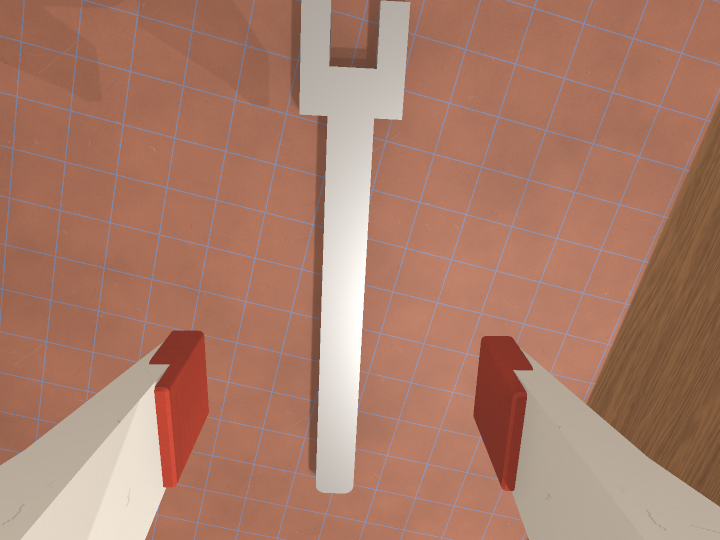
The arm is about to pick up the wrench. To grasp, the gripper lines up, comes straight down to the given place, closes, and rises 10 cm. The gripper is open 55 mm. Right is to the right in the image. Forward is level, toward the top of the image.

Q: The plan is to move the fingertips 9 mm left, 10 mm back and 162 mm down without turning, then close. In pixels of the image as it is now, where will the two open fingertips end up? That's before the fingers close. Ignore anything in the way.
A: (272, 233) and (383, 236)

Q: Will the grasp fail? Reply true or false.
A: false

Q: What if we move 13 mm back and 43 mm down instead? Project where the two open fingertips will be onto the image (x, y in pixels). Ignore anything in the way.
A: (248, 342) and (440, 345)

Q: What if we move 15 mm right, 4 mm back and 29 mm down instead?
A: (295, 333) and (508, 337)
